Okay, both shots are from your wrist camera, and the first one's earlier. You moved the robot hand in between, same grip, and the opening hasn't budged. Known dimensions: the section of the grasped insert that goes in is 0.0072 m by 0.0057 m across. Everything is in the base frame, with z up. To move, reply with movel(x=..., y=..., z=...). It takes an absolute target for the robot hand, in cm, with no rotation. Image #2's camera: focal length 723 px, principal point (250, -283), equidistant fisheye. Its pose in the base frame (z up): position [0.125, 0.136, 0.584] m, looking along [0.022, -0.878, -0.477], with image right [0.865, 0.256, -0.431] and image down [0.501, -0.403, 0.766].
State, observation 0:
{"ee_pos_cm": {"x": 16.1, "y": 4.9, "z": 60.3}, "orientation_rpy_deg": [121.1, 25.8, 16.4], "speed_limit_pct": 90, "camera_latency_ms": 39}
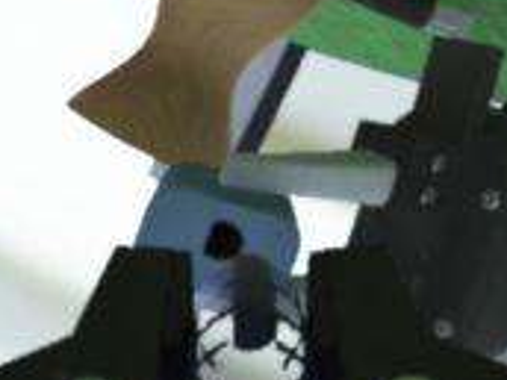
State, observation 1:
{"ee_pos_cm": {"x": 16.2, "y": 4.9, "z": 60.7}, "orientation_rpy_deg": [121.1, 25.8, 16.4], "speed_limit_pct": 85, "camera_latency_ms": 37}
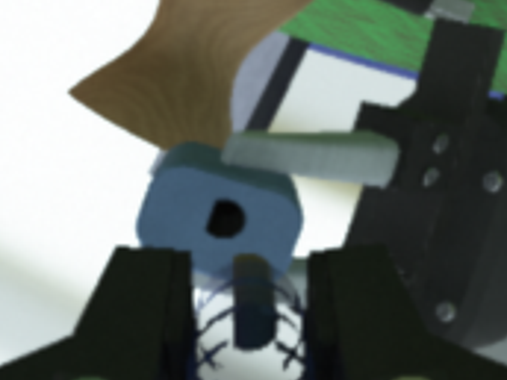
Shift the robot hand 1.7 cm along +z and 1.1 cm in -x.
movel(x=15.1, y=4.9, z=62.4)
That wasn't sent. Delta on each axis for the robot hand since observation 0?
{"x": 0.1, "y": 0.0, "z": 0.4}
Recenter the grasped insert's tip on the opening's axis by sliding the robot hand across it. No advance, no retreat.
movel(x=15.8, y=4.8, z=60.7)
